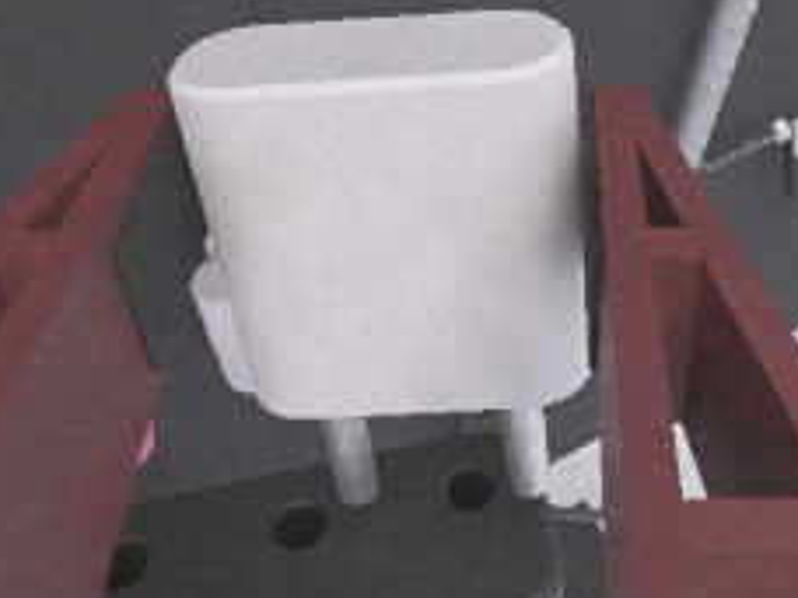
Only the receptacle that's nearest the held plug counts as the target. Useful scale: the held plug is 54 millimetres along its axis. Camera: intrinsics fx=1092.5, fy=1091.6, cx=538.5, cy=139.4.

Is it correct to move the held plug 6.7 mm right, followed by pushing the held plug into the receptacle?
Not yet. That move goes the wrong way. Tilt the held plug's back end 9° closer to the camera, pivoting on its leading end. Twist it 14° counterclockwise, as seen from its back end. Move the held plug 6.7 mm left. Then slide it straight in.
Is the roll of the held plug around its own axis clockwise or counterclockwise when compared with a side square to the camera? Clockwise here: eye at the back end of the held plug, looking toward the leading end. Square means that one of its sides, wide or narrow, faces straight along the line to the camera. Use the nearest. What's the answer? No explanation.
clockwise
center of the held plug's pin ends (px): x=444, y=489
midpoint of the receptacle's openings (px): x=385, y=505
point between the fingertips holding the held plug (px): x=393, y=146
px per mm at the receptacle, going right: 9.2
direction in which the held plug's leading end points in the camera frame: [0.07, 0.86, 0.51]
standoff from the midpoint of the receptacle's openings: 1.7 mm
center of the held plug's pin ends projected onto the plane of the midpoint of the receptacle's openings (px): x=445, y=497
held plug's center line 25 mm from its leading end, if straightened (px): x=428, y=341
